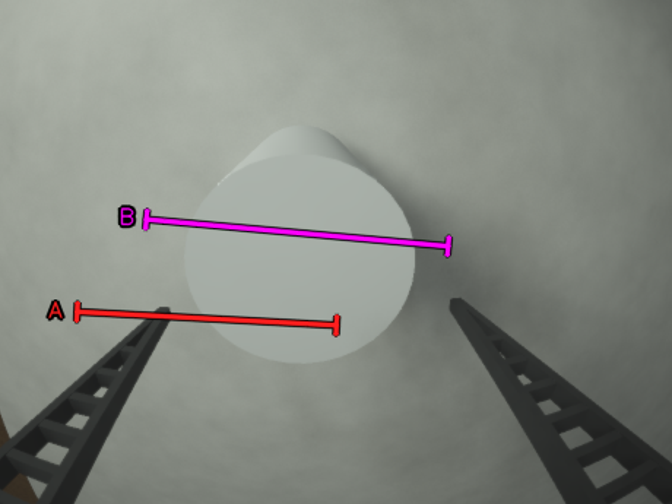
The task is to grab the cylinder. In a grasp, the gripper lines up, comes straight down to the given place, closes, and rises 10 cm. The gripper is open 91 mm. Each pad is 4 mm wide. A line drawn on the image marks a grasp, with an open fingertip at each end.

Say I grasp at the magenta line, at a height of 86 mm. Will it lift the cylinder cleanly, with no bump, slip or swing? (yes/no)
yes
